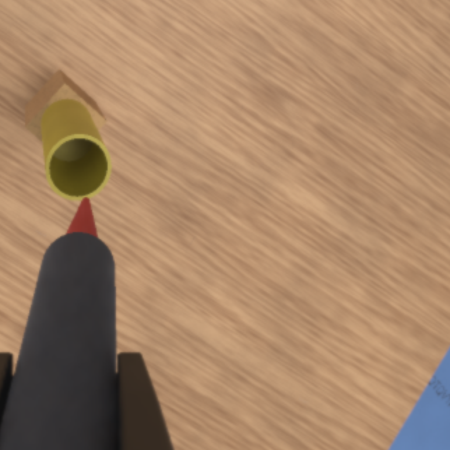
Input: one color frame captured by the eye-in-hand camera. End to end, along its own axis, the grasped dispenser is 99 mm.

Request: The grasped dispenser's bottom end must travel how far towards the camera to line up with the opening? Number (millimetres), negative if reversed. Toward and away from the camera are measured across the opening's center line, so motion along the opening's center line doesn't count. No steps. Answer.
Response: 2
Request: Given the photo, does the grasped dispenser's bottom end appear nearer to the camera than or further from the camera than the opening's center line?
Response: further
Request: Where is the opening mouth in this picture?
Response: x=78, y=167
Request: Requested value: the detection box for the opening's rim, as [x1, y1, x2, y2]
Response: [49, 138, 107, 196]
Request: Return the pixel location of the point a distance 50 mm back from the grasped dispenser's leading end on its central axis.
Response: x=74, y=299
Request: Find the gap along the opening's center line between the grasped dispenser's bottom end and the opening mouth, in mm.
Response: 23 mm
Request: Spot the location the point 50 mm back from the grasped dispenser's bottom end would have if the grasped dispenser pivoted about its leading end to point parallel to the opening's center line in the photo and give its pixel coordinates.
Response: x=112, y=297
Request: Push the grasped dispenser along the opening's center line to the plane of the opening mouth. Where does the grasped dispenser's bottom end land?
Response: x=78, y=173
